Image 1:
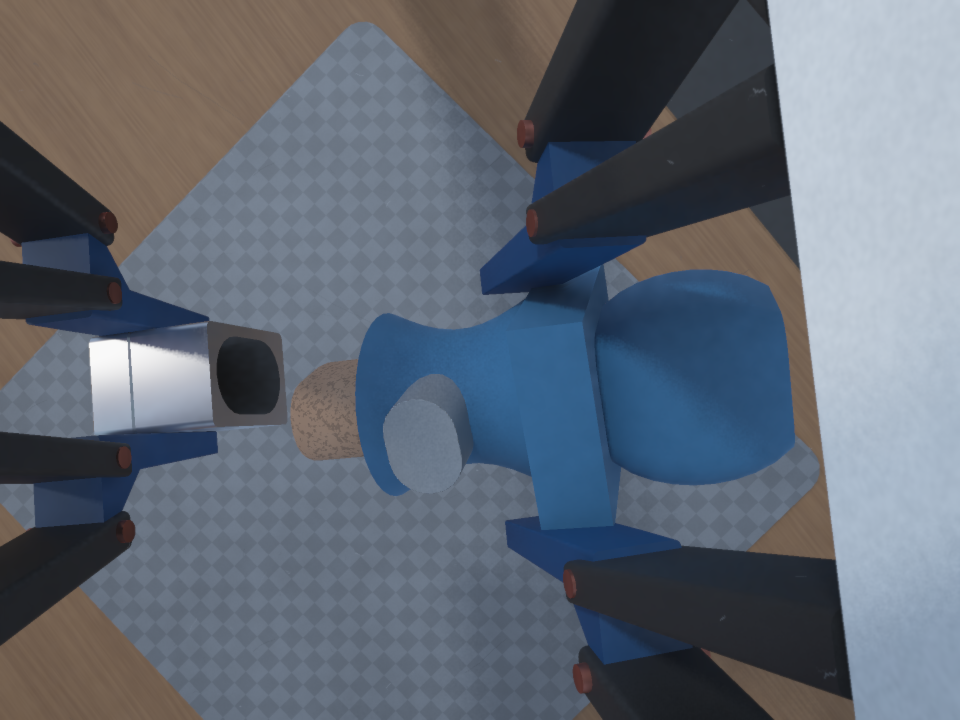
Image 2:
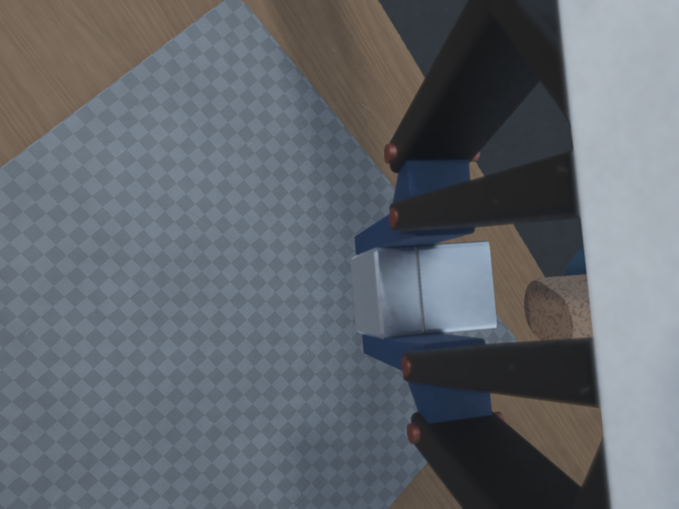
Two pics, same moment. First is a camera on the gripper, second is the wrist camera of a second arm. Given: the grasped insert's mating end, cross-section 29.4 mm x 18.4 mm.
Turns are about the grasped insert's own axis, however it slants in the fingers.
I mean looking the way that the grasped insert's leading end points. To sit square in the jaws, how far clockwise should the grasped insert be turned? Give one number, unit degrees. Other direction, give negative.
20
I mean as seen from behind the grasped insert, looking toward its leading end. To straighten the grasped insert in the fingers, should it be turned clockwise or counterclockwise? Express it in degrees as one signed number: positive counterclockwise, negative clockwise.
-20
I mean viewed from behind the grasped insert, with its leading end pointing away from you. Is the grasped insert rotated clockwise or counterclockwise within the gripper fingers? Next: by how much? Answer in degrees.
Counterclockwise, 20°
